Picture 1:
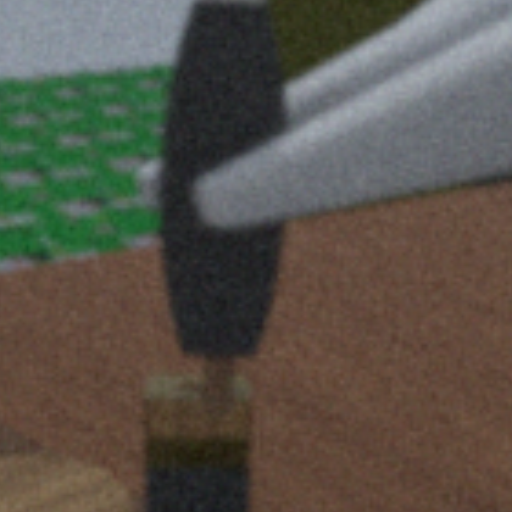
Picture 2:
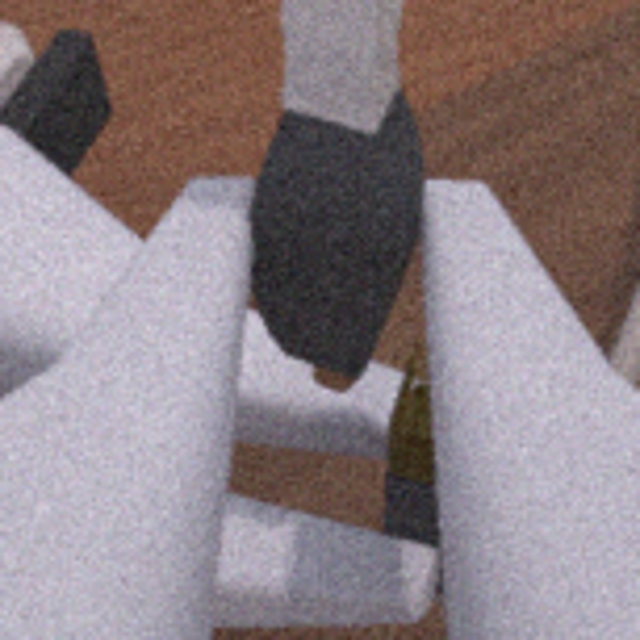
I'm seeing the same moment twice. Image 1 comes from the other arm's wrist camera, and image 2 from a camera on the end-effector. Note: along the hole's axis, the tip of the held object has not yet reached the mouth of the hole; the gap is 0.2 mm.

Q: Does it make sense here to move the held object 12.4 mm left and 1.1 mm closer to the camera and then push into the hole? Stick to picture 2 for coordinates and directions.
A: No. That move goes the wrong way. Roll the held object 2.6° counterclockwise, as seen from its tail end. Shift the held object 12.4 mm right and 1.1 mm closer to the camera. Then slide it straight in.
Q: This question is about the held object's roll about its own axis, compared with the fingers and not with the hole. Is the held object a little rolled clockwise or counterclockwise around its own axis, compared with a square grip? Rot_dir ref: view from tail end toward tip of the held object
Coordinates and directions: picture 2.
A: Clockwise
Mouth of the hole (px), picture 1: (197, 386)
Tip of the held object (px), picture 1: (217, 411)
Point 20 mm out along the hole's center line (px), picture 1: (197, 193)
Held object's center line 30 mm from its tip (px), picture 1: (228, 91)
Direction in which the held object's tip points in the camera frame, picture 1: [-0.03, 1.00, 0.04]
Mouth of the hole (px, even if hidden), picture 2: (462, 397)
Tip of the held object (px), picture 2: (334, 377)
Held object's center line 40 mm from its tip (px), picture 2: (341, 75)
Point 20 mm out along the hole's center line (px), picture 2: (476, 253)
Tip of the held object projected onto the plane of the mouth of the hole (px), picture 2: (334, 378)
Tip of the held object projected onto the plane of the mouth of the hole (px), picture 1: (217, 413)
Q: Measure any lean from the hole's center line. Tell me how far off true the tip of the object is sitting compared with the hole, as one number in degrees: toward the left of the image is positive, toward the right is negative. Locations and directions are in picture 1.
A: 1.8°
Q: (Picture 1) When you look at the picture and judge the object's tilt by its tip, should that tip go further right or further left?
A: The tip should go further right.
